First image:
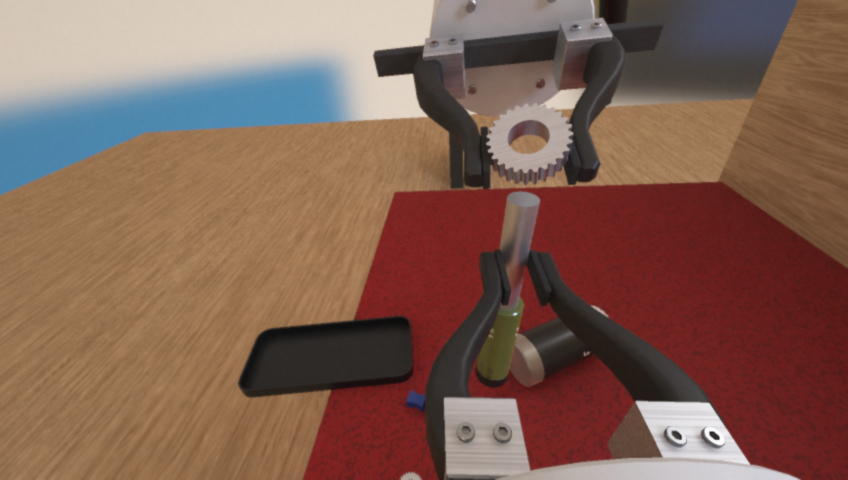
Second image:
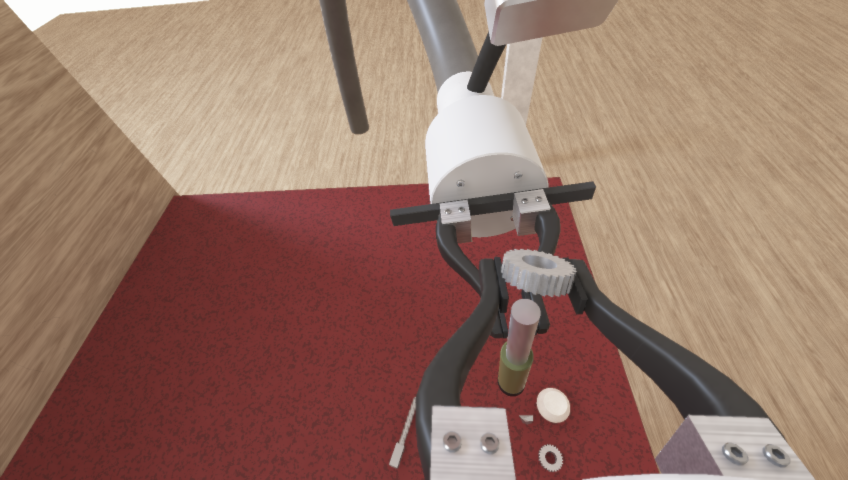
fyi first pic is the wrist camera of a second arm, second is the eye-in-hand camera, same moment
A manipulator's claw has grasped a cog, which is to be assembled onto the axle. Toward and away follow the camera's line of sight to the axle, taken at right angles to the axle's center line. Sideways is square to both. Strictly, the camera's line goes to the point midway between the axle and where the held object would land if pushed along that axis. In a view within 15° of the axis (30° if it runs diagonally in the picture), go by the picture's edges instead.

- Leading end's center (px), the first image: (528, 150)
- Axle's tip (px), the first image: (523, 198)
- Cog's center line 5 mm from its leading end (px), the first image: (528, 141)
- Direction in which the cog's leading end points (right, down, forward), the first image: [0.27, 0.35, 0.89]
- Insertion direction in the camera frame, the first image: [0.01, 0.82, 0.57]
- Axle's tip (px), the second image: (525, 311)
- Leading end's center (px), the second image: (534, 280)
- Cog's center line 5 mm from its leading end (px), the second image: (537, 267)
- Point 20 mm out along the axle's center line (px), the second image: (530, 288)
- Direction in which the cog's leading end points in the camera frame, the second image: [-0.11, 0.94, 0.32]
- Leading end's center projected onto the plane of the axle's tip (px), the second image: (529, 303)
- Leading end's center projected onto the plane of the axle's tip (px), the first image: (518, 203)
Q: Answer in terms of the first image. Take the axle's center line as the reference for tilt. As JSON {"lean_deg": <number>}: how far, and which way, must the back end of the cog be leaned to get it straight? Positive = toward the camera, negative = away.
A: {"lean_deg": -36}
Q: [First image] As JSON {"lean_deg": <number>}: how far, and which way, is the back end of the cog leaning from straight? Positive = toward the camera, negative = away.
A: {"lean_deg": 36}
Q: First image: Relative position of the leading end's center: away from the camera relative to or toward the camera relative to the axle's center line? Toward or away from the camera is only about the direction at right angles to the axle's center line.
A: Toward
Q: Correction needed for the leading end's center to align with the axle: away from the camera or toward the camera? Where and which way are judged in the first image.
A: Away
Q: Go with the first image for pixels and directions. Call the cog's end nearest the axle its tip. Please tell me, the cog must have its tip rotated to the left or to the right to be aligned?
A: To the left.
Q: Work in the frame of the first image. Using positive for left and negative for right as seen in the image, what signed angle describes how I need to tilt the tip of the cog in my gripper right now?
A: 5°
